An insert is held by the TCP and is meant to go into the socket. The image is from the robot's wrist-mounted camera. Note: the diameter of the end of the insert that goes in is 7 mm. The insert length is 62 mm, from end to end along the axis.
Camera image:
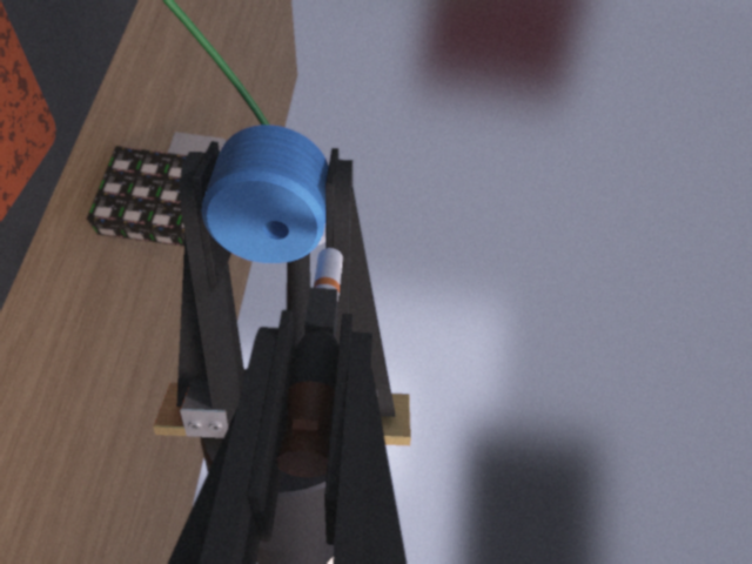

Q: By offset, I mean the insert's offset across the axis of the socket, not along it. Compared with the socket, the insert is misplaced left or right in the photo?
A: Right
